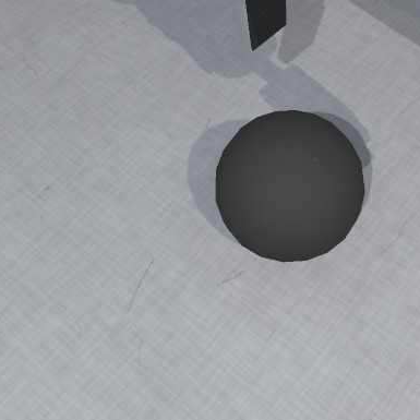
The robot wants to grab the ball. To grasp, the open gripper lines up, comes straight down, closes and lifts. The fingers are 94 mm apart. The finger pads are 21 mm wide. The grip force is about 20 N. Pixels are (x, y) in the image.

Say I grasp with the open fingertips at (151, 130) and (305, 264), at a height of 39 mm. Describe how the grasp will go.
It slips out of the fingers as they lift.
